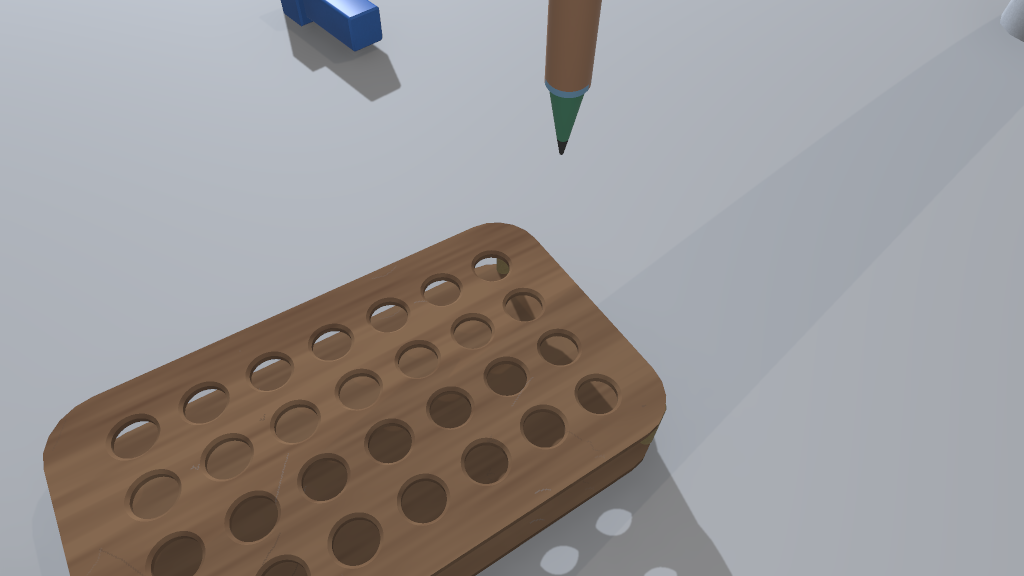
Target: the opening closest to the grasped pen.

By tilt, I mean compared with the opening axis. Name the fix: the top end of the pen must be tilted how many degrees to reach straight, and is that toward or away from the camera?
9 degrees away from the camera
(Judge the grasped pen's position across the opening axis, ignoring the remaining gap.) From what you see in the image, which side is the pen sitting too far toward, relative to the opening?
The right
